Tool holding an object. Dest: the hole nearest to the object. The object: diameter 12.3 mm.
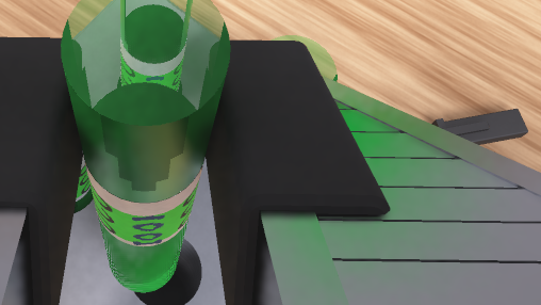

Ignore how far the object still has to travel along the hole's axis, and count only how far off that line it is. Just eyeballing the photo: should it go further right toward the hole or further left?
It should go further right.
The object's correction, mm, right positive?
4.4 mm
